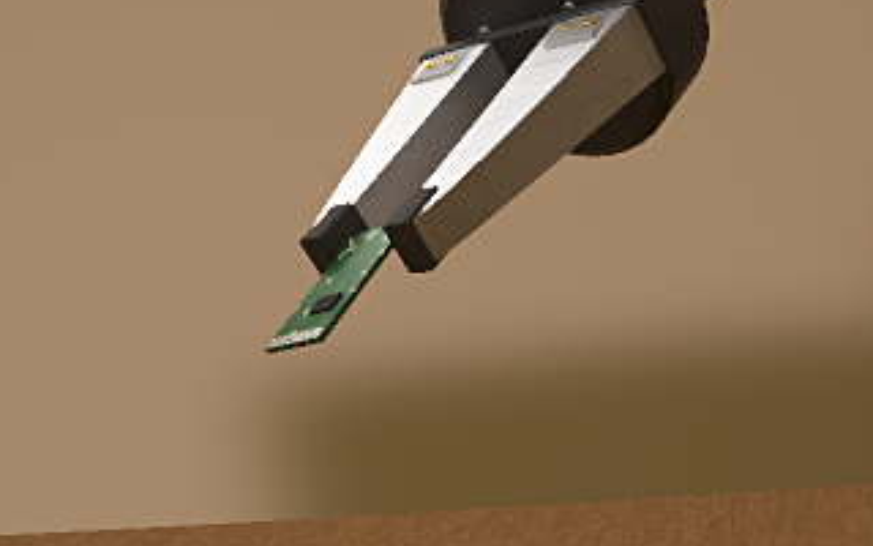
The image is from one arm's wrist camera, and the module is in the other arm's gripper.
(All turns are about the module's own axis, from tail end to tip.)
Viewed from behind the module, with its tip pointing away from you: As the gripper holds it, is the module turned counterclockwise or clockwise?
Clockwise
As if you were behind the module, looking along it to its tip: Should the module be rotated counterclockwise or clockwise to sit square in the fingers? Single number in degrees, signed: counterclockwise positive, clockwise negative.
7
